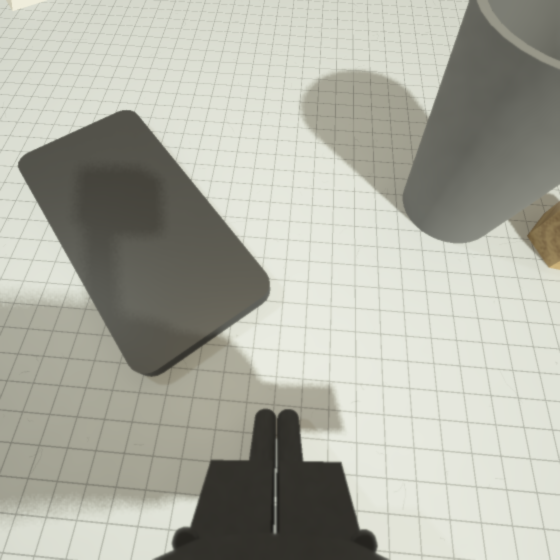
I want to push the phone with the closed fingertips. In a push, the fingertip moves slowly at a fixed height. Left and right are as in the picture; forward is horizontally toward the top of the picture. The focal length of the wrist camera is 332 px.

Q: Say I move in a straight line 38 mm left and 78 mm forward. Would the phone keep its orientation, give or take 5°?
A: No
